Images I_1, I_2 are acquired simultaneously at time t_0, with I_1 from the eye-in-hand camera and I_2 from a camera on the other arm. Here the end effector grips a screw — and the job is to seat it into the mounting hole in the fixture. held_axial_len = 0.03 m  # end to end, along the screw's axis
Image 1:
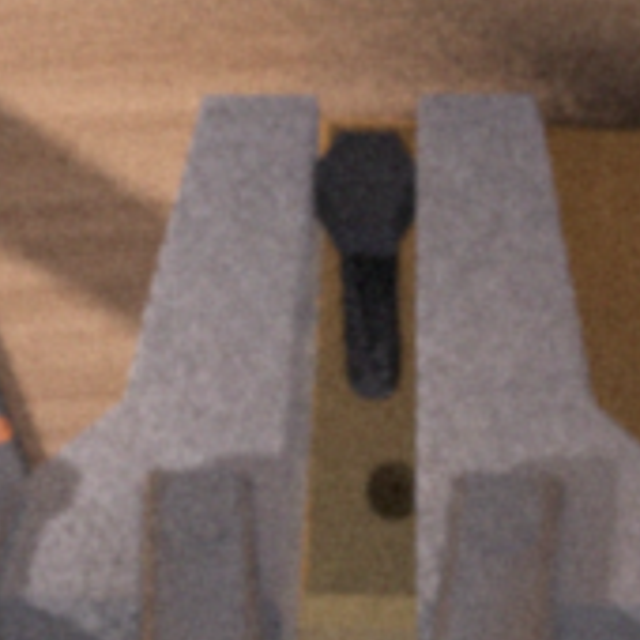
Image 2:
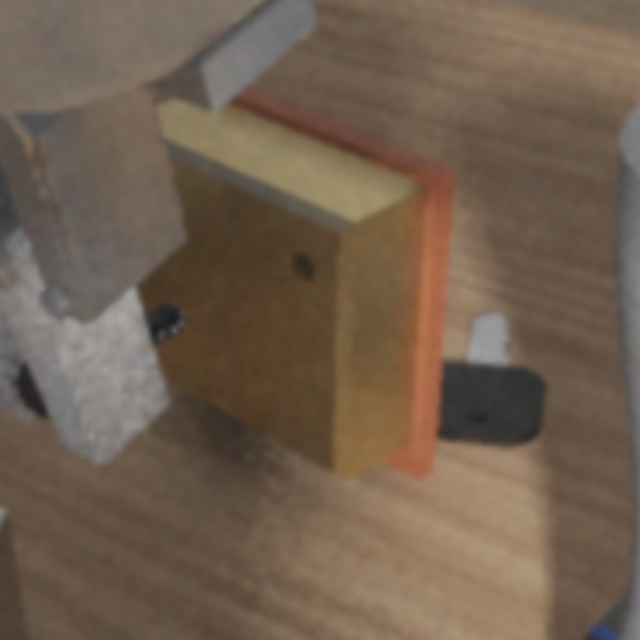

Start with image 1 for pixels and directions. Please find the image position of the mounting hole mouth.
[394, 490]
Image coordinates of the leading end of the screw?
[373, 373]
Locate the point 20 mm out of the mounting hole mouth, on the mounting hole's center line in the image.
[399, 386]
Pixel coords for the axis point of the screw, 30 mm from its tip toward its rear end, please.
[365, 173]
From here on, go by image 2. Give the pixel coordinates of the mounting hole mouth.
[303, 266]
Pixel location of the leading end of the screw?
[175, 316]
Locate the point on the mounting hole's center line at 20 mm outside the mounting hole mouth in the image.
[217, 309]
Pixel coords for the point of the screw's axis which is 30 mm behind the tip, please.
[31, 393]
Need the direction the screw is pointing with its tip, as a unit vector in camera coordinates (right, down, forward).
[0.71, -0.49, 0.50]
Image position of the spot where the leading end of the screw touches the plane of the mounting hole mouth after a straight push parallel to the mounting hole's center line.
[313, 247]
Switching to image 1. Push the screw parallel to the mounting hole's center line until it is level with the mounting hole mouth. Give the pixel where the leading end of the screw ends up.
[368, 540]
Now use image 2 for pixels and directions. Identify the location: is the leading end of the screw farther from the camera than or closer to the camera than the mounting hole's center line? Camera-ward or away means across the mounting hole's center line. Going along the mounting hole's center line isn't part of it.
closer
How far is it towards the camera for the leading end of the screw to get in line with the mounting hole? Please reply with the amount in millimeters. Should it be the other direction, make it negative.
-5
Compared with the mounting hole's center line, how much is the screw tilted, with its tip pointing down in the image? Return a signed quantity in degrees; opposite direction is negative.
-1
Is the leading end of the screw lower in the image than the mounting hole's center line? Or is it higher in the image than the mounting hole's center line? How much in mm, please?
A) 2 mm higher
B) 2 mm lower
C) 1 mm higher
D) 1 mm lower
A
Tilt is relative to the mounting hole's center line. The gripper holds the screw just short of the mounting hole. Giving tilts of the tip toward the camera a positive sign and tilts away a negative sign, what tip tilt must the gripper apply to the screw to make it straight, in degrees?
+2°
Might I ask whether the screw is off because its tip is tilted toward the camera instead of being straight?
No
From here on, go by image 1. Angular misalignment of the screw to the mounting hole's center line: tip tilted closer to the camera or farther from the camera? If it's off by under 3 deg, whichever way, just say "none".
none
